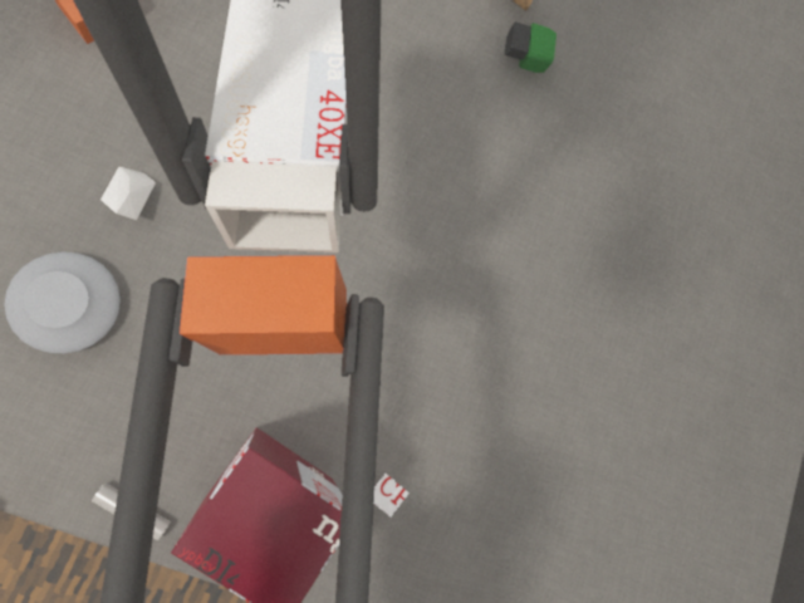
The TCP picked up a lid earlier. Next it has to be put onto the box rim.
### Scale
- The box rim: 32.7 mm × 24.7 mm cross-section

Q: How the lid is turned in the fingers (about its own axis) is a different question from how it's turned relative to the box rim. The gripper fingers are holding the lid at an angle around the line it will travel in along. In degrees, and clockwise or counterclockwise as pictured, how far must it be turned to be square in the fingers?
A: 12 degrees, clockwise
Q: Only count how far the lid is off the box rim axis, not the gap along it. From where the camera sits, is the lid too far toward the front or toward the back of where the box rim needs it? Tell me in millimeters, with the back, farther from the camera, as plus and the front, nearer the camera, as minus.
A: +2.3 mm
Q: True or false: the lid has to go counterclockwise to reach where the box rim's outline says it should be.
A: False.
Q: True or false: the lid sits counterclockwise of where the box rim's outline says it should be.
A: True.
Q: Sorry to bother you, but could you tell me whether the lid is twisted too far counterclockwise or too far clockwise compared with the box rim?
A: Counterclockwise
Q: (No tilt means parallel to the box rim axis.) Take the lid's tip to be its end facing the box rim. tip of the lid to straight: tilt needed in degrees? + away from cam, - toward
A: +4°
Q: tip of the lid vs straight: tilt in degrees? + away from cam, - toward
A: -4°
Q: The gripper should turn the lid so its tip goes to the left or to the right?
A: So the tip goes to the right.
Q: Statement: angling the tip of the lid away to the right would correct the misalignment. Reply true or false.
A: true
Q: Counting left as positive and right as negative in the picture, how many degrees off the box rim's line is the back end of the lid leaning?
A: -3°
